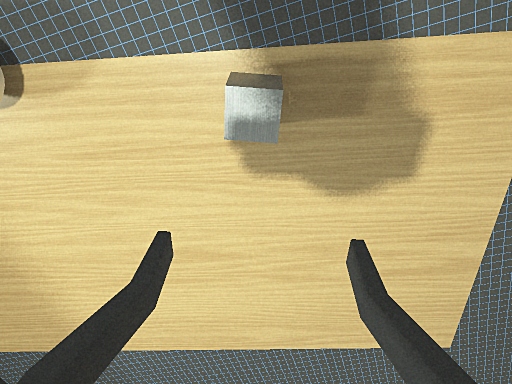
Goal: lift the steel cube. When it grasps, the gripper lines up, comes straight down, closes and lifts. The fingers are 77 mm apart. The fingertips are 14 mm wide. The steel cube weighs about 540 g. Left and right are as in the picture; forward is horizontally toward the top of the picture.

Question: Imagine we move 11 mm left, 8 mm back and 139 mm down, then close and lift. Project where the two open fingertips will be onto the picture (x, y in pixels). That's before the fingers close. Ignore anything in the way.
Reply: [201, 136] and [299, 139]

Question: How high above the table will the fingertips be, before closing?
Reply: 34 mm

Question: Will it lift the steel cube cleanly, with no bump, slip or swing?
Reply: Yes.

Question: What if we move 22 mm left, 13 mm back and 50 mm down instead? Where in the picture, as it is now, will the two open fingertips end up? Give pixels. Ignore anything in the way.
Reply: [157, 204] and [290, 209]

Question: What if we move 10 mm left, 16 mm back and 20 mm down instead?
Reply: [166, 242] and [317, 248]

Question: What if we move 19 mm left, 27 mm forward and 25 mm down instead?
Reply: [136, 161] and [304, 168]

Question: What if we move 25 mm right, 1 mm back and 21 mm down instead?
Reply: [234, 218] and [392, 224]
